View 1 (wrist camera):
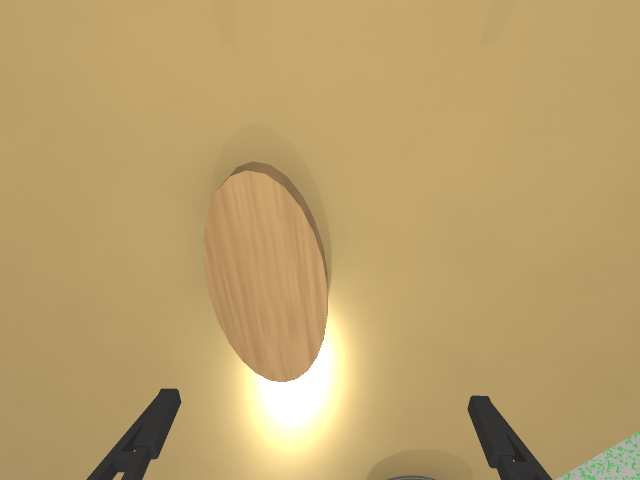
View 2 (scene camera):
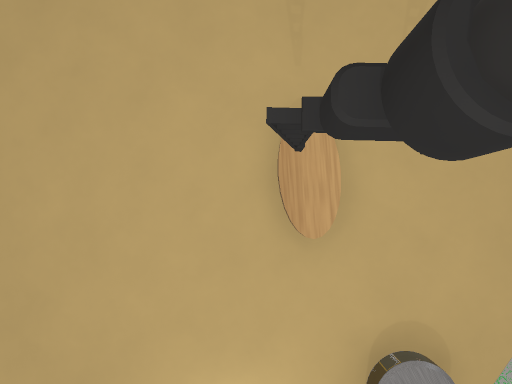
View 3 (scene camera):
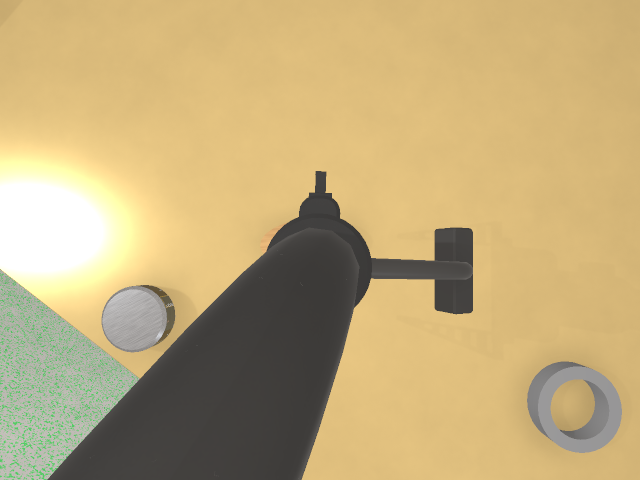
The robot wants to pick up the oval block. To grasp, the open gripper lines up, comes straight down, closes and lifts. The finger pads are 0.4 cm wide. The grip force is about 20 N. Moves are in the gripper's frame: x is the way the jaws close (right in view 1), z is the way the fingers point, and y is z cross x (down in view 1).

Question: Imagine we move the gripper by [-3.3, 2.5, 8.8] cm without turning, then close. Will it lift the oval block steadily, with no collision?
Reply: Yes.

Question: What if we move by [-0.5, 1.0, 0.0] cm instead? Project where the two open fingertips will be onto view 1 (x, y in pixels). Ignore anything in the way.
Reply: [172, 414] and [450, 421]

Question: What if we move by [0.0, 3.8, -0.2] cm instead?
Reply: [194, 468] and [451, 475]

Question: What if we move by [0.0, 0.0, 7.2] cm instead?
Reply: [230, 280] and [421, 284]

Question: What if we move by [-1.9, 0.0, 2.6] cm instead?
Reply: [156, 342] and [399, 347]

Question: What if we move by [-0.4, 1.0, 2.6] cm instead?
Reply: [196, 361] and [432, 366]

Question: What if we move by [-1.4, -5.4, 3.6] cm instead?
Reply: [152, 211] and [423, 215]

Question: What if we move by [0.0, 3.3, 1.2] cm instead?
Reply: [204, 426] and [443, 432]

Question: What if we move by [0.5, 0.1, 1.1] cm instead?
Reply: [205, 373] and [473, 379]
